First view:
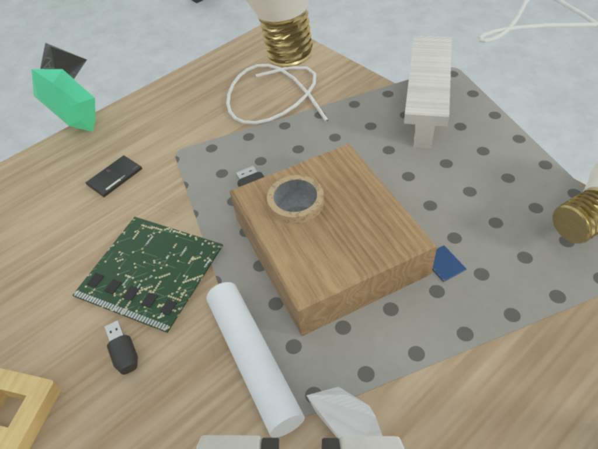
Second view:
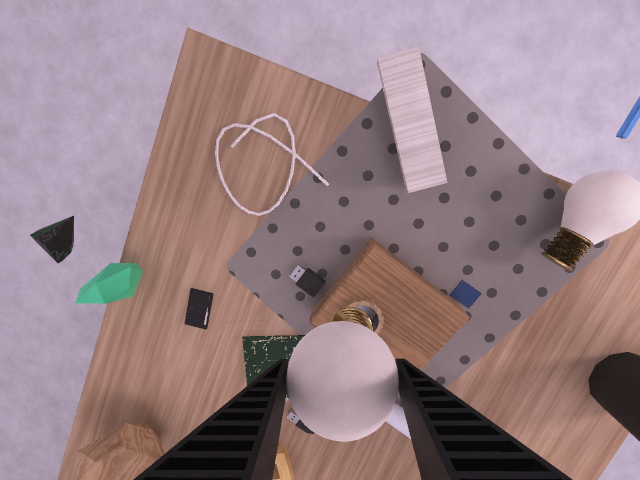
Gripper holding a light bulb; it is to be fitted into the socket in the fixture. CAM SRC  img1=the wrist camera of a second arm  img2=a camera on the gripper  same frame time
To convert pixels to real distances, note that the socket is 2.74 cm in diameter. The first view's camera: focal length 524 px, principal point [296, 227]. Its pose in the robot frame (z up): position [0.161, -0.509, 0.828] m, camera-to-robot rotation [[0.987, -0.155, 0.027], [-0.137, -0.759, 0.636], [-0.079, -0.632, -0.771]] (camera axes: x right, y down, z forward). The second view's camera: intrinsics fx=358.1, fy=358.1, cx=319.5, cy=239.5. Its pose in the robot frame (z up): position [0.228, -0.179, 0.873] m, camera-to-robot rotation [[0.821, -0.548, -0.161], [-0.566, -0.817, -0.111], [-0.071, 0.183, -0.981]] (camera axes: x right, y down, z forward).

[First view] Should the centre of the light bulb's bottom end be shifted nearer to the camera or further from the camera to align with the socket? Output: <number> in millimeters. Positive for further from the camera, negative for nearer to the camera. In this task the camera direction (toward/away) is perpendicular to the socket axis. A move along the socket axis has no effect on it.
-31
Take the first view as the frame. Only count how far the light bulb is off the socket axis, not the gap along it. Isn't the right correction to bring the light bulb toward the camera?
Yes
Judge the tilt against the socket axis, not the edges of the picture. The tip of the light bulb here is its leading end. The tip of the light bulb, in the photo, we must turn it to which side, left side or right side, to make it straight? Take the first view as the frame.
left
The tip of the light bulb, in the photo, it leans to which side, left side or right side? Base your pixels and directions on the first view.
right
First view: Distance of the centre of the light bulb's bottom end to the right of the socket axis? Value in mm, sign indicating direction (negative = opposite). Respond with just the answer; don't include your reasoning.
6
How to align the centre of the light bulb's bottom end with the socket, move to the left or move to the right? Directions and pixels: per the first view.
left
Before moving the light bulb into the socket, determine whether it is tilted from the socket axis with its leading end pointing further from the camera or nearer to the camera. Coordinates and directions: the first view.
nearer
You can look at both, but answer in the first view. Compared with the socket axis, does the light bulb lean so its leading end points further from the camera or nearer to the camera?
nearer
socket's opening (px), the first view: [295, 195]
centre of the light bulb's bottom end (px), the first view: [290, 55]
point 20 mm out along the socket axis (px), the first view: [292, 172]
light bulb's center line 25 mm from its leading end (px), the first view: [282, 10]
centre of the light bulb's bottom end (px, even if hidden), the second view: [351, 326]
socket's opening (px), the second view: [362, 320]
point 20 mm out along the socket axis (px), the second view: [363, 331]
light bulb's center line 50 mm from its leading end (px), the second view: [343, 370]
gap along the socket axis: 78 mm
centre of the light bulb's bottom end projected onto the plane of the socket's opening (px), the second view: [350, 286]
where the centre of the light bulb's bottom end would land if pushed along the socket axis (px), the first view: [301, 160]
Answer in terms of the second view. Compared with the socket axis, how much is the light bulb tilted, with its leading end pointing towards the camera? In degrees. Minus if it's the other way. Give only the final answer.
-1
